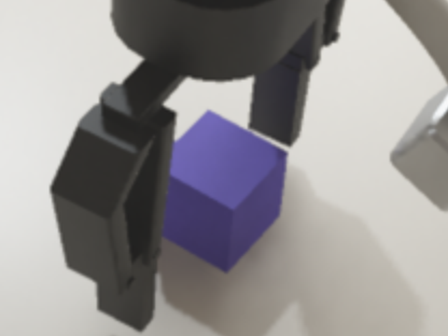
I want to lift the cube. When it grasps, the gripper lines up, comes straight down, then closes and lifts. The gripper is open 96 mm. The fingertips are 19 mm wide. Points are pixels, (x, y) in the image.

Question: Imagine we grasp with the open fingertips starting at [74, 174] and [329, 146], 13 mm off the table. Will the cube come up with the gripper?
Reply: No.
